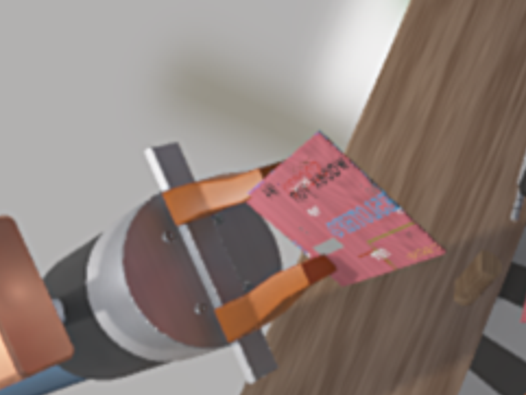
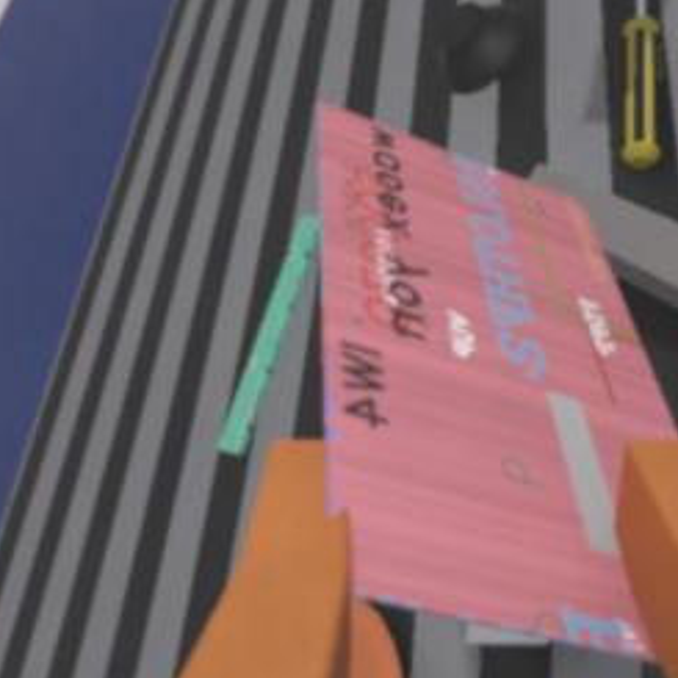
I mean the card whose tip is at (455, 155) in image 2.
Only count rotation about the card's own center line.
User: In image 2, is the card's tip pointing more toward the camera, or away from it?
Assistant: Away

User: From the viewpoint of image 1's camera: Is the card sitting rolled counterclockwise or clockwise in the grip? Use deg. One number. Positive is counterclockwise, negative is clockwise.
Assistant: 25

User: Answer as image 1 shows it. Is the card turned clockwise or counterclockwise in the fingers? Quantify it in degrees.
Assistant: Counterclockwise, 25°
